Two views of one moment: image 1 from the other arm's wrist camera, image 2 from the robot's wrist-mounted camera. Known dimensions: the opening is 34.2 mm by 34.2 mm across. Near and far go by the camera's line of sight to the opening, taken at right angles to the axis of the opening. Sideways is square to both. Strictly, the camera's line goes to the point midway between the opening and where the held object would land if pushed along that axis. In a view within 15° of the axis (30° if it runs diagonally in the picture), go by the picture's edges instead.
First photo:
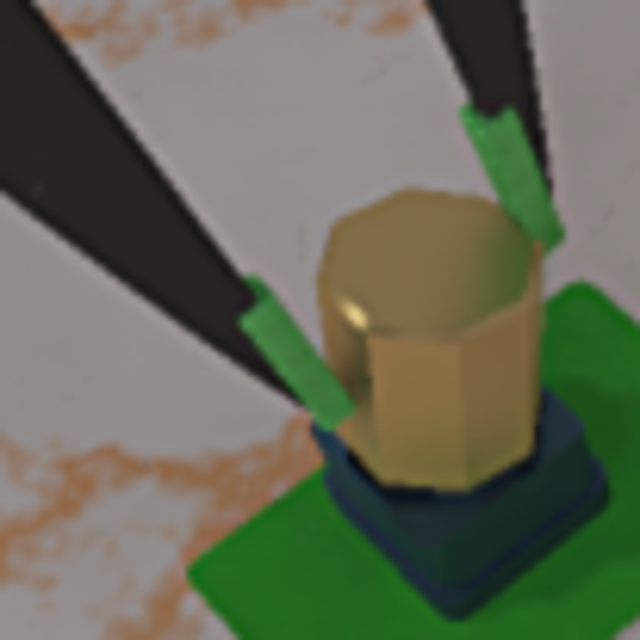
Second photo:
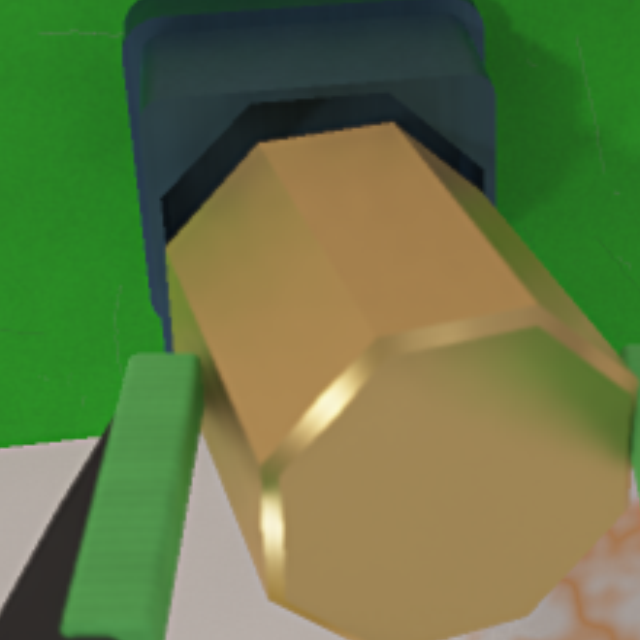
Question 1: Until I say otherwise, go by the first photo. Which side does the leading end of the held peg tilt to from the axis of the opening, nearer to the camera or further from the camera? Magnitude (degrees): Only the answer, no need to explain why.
4° nearer
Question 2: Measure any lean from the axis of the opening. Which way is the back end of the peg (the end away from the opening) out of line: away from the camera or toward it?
Away from the camera
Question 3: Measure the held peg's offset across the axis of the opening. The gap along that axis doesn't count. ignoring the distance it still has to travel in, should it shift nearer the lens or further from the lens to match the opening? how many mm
further from the lens, 1 mm
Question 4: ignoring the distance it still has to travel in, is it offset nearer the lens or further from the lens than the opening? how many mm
nearer the lens, 1 mm
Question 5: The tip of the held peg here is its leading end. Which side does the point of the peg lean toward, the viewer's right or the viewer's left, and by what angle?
The viewer's left, 11°
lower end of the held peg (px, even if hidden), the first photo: (440, 416)
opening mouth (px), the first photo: (446, 427)
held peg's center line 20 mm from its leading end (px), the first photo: (435, 339)
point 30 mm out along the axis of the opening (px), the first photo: (409, 329)
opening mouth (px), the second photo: (328, 241)
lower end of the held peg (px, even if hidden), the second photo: (327, 272)
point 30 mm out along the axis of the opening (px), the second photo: (359, 404)
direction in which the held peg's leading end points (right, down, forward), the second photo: [-0.38, -0.42, 0.82]
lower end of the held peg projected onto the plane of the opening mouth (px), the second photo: (323, 248)
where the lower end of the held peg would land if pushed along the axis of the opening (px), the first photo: (446, 431)
